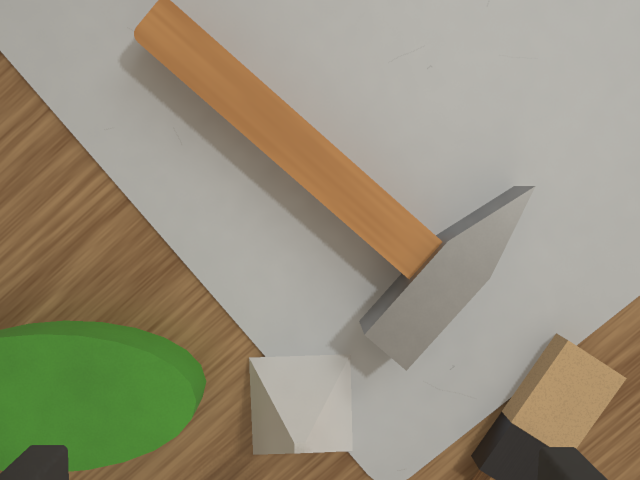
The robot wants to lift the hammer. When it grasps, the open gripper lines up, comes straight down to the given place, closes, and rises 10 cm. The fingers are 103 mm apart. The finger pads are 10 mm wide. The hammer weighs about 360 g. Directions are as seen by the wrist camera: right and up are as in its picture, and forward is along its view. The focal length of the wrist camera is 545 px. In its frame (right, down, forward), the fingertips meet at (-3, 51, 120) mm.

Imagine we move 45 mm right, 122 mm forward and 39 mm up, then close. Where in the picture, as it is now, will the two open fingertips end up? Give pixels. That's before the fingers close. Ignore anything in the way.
(298, 265) and (528, 267)

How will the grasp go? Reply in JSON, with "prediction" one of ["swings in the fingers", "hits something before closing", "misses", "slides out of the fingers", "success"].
{"prediction": "success"}

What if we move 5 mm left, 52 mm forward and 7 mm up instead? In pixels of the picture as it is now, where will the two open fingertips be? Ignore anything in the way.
(129, 379) and (455, 381)

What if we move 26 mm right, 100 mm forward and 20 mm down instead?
(247, 416) and (502, 417)

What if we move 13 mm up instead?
(69, 410) and (536, 413)

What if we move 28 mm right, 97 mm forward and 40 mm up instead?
(252, 266) and (510, 269)

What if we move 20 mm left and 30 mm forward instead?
(48, 425) and (423, 426)
